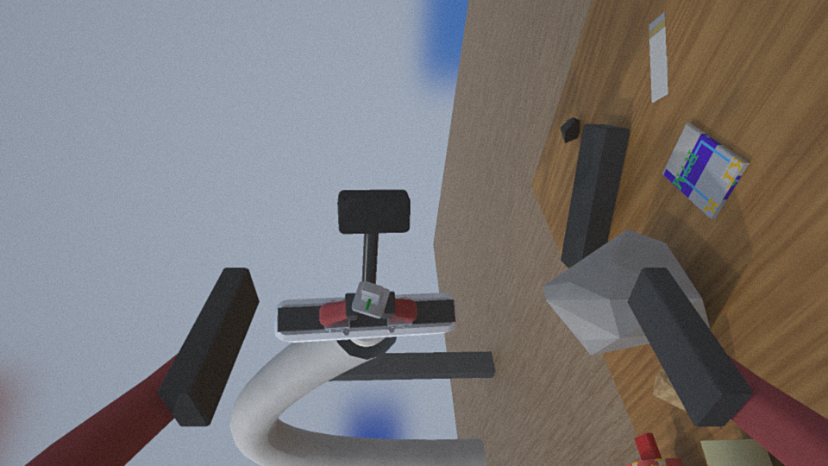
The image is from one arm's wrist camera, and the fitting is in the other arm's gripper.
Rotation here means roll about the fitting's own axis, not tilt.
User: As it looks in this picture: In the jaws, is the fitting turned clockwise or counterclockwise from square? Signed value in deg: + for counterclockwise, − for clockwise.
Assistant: -19
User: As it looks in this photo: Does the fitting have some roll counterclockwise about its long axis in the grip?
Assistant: no
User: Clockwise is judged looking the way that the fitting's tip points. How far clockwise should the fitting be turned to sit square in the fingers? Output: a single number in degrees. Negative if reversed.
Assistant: 19
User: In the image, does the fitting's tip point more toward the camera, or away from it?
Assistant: toward
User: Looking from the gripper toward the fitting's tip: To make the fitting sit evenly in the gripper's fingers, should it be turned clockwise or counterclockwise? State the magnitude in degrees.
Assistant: clockwise, 19°
